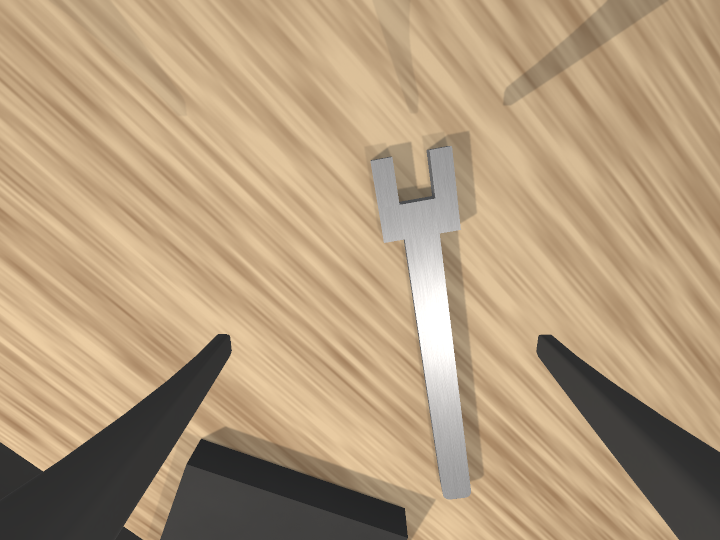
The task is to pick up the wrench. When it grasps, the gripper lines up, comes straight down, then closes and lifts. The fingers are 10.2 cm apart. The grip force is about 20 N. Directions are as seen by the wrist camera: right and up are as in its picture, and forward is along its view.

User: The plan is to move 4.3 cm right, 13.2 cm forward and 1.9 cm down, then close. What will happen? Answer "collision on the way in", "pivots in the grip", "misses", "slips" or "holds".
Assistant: holds

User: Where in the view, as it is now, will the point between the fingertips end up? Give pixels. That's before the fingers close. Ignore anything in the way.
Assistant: [435, 335]
